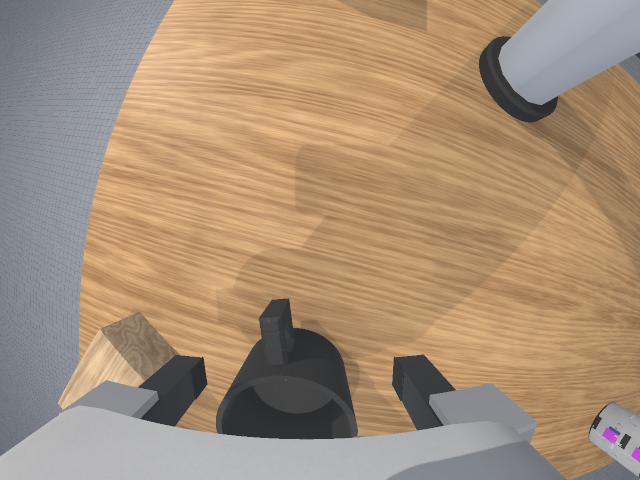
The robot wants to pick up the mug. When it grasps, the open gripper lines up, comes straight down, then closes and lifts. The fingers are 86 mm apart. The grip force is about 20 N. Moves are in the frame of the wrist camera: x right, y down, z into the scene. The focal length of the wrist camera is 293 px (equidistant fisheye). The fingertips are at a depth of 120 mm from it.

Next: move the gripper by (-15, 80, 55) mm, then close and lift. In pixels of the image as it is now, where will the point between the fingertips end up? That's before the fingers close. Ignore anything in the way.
(284, 436)

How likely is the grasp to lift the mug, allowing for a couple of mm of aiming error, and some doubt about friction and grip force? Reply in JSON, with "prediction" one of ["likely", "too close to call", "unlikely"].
{"prediction": "too close to call"}

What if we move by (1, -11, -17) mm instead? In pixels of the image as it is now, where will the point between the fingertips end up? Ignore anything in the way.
(294, 369)

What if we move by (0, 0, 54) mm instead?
(303, 337)

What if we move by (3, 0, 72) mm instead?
(309, 328)

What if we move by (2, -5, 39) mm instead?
(306, 337)

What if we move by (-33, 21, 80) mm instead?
(260, 351)

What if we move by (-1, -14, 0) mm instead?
(294, 346)

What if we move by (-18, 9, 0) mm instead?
(259, 391)

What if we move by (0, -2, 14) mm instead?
(299, 358)
